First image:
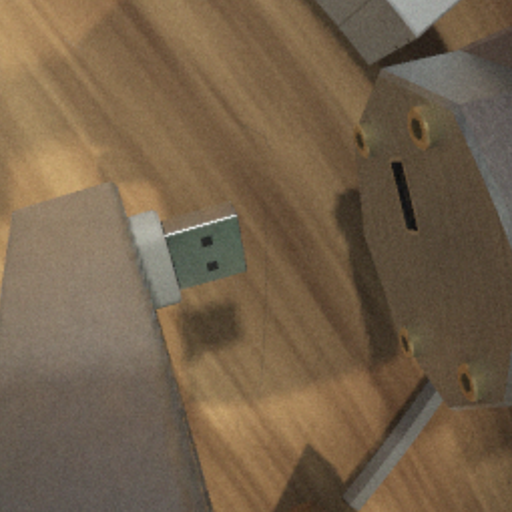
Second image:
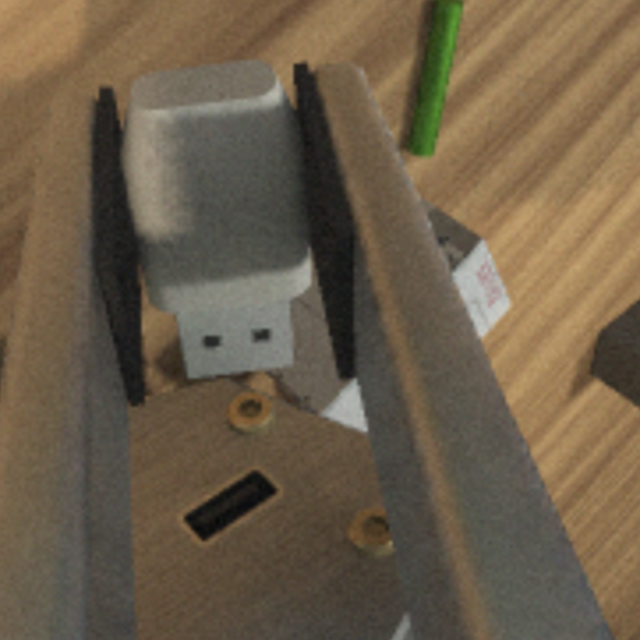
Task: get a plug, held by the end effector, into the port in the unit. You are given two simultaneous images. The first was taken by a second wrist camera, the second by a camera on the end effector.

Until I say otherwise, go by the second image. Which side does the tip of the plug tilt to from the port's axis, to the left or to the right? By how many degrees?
0.0°
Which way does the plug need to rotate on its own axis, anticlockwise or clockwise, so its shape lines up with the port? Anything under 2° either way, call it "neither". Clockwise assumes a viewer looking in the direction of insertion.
Anticlockwise
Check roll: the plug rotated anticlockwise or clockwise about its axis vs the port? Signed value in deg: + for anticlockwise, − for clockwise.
-31.6
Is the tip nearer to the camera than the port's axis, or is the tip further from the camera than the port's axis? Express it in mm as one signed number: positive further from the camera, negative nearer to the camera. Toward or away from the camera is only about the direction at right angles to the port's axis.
-2.7
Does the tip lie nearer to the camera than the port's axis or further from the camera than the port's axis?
Nearer
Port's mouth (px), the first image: [404, 195]
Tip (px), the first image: [239, 236]
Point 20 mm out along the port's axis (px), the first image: [304, 225]
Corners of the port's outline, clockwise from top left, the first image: [390, 162], [401, 160], [418, 231], [406, 229]
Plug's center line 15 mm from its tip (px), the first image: [152, 261]
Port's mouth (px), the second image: [230, 505]
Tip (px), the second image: [239, 358]
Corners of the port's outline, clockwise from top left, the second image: [180, 517], [256, 468], [279, 492], [203, 542]
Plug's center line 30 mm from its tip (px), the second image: [210, 141]
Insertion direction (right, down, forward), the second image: [0.10, 0.81, 0.58]
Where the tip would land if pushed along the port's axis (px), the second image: [260, 517]
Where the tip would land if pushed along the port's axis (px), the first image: [411, 185]
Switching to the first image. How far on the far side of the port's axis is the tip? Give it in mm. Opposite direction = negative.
-4.4
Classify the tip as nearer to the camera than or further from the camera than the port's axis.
Nearer
